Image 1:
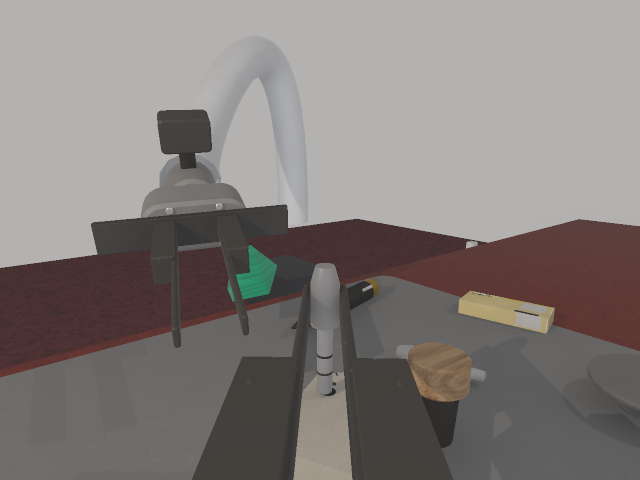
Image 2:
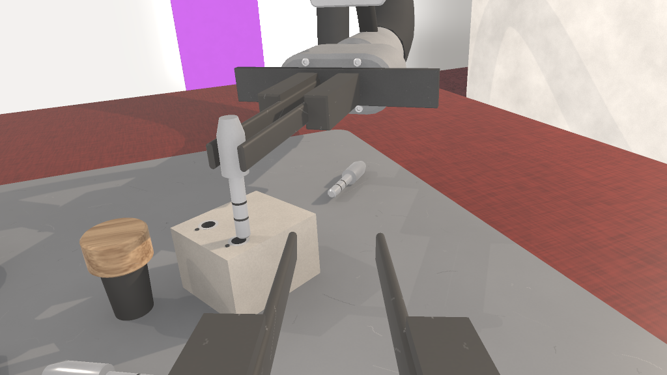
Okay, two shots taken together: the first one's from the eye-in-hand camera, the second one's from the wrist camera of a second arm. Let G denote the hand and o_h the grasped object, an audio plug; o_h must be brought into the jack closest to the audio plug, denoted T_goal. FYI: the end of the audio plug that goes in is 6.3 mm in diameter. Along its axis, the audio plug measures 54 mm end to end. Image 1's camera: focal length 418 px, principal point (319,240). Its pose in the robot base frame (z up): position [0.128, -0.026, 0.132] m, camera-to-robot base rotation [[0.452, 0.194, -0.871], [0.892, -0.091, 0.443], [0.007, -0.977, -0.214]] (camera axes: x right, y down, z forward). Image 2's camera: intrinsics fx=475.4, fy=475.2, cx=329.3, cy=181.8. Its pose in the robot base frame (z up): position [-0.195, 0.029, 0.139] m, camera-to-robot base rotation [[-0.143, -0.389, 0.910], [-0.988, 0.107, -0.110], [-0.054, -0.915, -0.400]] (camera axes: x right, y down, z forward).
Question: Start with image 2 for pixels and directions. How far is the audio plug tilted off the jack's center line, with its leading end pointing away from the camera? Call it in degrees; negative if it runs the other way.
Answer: -1
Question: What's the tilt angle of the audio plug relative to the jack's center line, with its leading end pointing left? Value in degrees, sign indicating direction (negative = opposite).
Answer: 1
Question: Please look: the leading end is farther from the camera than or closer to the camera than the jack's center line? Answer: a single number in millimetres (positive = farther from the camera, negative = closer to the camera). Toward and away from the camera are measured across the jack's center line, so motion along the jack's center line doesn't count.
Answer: 0.7
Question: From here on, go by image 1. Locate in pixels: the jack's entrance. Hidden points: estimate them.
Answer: (328,391)
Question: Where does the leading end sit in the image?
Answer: (324,391)
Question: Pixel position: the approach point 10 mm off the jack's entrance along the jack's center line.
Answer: (328,369)
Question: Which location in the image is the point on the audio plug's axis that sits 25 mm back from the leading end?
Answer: (324,335)
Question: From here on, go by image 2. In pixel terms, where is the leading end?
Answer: (243,236)
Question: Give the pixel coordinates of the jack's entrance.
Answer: (238,240)
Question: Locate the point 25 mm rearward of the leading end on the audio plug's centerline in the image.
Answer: (236,184)
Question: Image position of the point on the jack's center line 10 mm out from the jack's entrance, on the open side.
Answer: (235,220)
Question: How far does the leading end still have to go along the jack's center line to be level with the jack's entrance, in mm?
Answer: 1.2 mm
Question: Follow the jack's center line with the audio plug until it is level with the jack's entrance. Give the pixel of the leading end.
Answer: (243,238)
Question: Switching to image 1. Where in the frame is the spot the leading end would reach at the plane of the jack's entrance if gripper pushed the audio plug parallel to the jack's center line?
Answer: (324,394)
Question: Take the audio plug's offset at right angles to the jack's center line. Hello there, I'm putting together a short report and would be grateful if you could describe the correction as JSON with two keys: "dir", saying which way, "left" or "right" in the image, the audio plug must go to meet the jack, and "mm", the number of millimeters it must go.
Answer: {"dir": "right", "mm": 1.5}
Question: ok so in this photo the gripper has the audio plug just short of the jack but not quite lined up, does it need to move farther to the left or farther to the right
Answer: farther to the right
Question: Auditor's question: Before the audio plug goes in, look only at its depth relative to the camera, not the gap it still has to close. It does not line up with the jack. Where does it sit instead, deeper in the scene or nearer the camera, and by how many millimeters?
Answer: Nearer the camera, 1.9 mm
